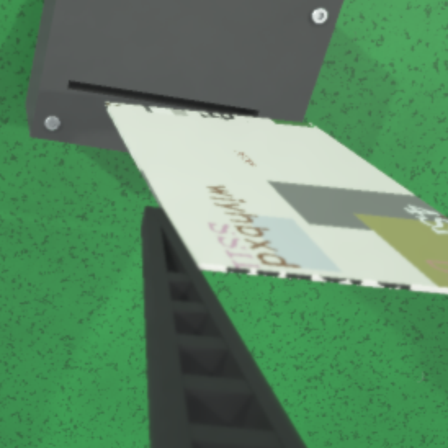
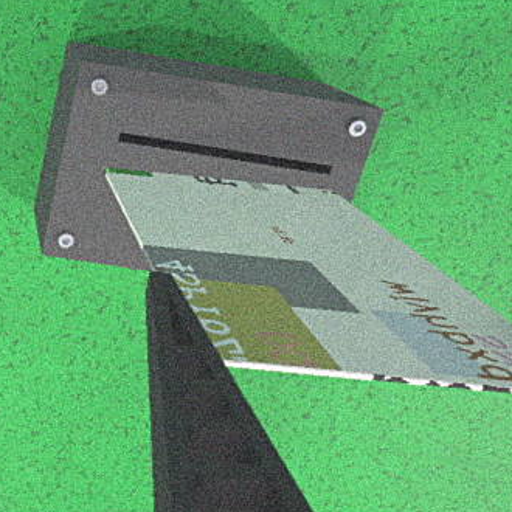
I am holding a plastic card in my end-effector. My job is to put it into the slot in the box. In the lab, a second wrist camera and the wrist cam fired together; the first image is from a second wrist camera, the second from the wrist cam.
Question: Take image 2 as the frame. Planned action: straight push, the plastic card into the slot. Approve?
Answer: No. Roll the plastic card 3° clockwise, as seen from its tail end. Move the plastic card 7 mm to the right and 1 mm toward the top of the picture. Then guide it straight in.
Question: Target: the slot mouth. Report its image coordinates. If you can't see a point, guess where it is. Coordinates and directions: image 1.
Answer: [163, 99]
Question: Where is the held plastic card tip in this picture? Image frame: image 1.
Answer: [208, 114]
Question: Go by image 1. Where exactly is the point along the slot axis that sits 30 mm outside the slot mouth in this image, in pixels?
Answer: [191, 132]
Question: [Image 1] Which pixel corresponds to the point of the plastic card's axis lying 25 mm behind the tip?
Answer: [239, 145]
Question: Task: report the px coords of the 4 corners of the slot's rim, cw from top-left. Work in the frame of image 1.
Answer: [69, 80], [259, 110], [257, 118], [67, 88]
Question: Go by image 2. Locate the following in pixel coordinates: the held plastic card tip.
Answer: [217, 180]
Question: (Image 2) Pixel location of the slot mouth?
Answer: [225, 153]
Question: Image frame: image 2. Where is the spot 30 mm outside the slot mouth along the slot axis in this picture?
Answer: [265, 190]
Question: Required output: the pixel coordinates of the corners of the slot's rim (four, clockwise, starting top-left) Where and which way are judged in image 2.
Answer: [119, 132], [332, 165], [329, 175], [117, 141]
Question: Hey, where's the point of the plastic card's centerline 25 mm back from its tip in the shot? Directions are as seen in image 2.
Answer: [252, 217]
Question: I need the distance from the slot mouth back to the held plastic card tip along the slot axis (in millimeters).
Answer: 19
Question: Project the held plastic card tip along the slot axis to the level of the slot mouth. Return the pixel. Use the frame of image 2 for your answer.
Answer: [197, 158]
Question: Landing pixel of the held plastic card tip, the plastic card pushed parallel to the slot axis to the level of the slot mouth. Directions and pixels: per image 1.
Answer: [189, 95]
